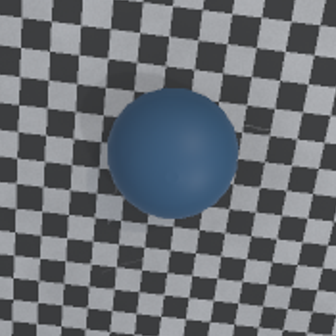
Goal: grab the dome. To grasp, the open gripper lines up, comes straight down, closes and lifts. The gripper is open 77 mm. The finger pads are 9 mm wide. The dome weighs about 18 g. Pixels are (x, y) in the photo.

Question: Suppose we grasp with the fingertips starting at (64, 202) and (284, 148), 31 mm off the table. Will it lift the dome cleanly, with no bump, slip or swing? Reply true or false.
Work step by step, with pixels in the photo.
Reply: Way in: clear.
Between the pads: nothing. They close 6 mm short of it.
Answer: false
